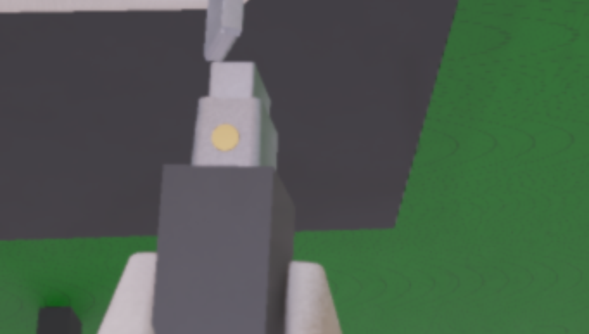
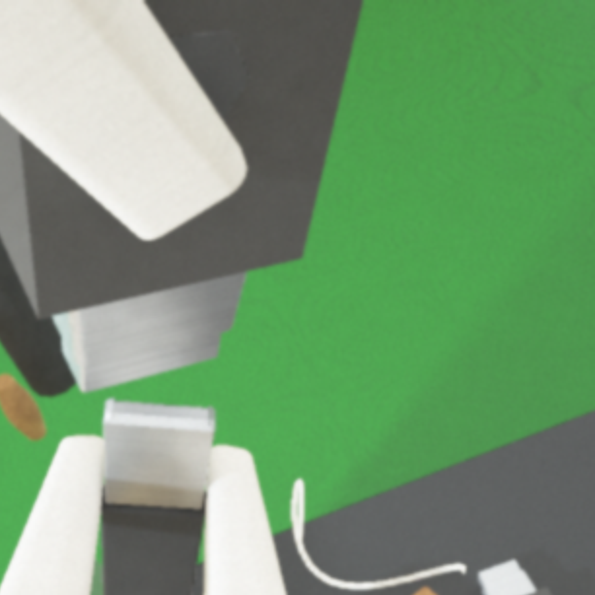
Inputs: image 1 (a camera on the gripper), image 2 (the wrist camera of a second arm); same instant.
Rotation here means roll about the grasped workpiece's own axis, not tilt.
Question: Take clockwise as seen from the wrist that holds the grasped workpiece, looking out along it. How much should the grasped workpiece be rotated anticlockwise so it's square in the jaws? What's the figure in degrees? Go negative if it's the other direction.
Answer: -12
